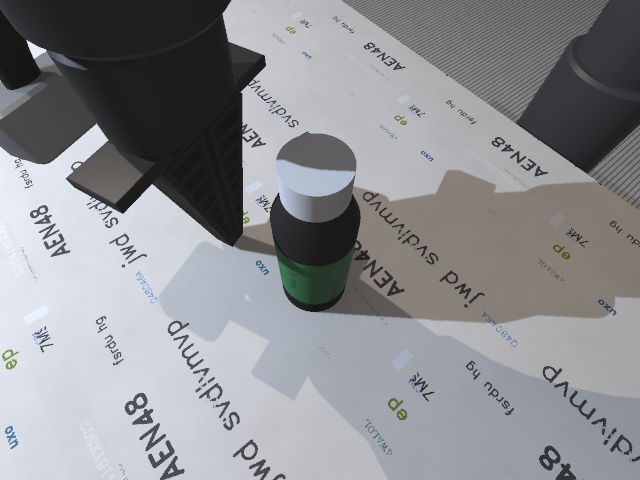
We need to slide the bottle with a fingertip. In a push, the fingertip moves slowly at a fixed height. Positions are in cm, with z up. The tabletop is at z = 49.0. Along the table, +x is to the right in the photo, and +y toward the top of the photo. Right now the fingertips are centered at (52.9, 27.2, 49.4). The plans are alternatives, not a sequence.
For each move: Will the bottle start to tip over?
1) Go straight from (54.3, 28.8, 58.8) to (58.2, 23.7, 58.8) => Yes.
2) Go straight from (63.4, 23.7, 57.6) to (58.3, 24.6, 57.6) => Yes.
